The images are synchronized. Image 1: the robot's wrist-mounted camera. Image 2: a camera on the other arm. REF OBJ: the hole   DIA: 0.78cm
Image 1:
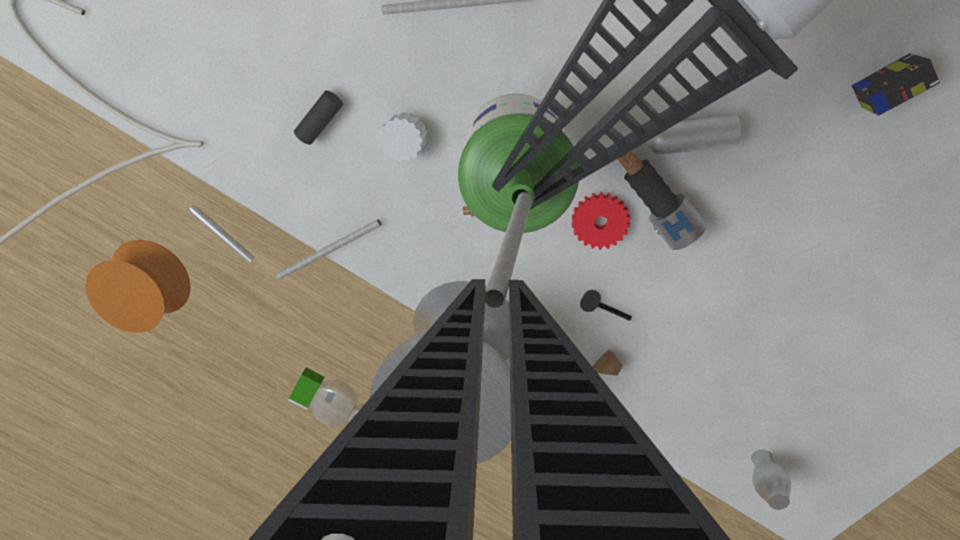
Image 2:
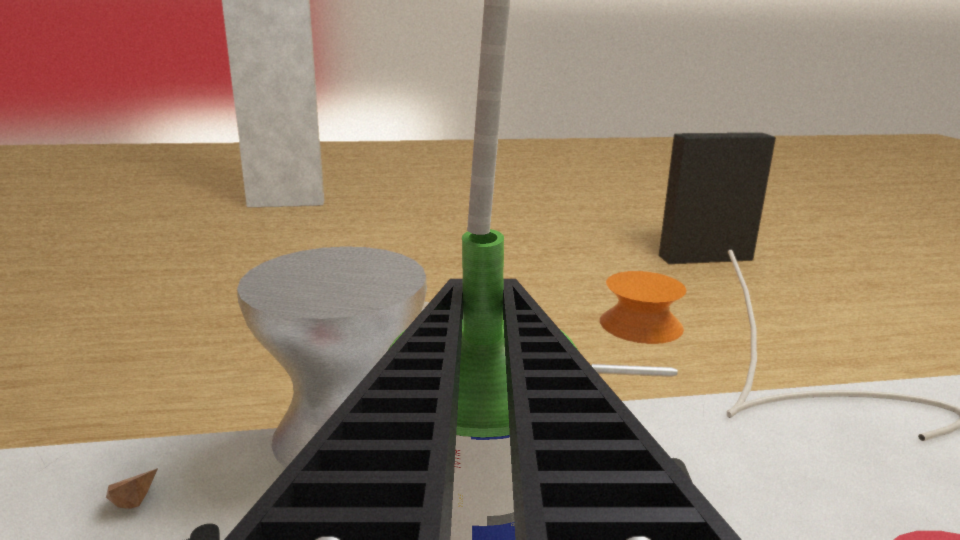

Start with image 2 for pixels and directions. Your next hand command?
Tilt the grasped tube's back end 5° to the left and 5° nearer to the camera, pivoting on its tip. Shift the grasped tube 1.2 mm to the right and 1.0 mm further from the camera. Then push it straight in.
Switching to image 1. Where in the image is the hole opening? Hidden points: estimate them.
(520, 197)
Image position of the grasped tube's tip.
(524, 199)
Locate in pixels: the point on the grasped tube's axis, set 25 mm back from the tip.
(519, 217)
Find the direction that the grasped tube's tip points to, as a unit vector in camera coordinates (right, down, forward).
[0.14, -0.36, 0.92]
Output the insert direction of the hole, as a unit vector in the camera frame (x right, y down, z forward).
[0.03, -0.36, 0.93]
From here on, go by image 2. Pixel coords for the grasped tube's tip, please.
(478, 230)
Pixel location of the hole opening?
(482, 237)
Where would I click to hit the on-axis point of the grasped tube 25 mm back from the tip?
(486, 136)
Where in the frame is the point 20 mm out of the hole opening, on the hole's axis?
(482, 166)
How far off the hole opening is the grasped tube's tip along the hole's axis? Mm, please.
2.5 mm
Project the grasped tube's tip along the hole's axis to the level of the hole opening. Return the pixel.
(478, 239)
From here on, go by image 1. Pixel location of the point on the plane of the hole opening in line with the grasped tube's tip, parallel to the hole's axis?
(524, 197)
